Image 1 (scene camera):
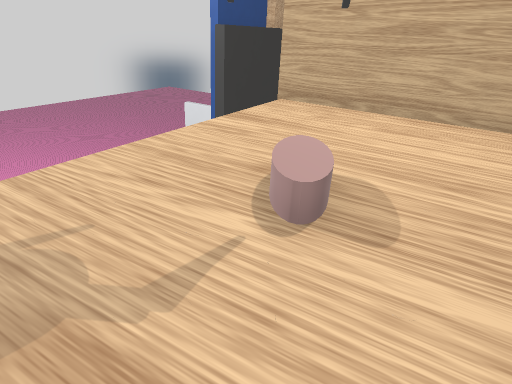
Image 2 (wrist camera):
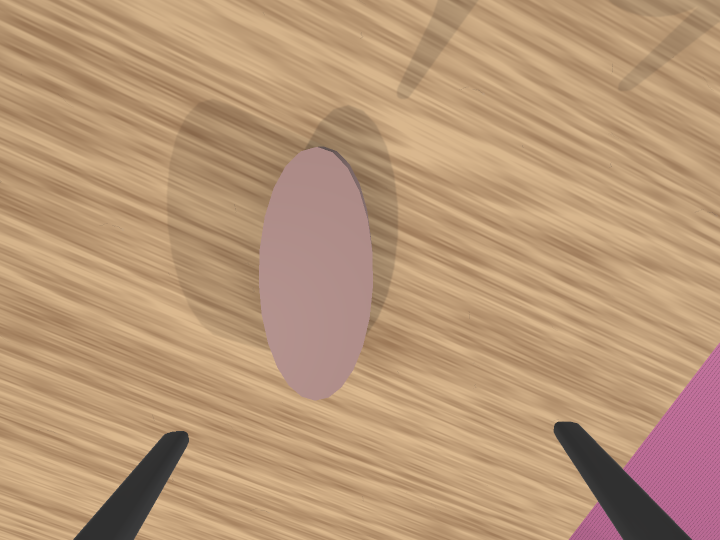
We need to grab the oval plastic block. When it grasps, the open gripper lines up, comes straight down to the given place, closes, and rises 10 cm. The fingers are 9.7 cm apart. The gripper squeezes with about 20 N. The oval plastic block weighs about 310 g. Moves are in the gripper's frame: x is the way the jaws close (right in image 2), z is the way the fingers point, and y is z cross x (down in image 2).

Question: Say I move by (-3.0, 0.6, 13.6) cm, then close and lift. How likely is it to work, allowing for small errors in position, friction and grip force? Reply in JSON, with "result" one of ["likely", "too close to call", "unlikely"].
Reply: {"result": "unlikely"}
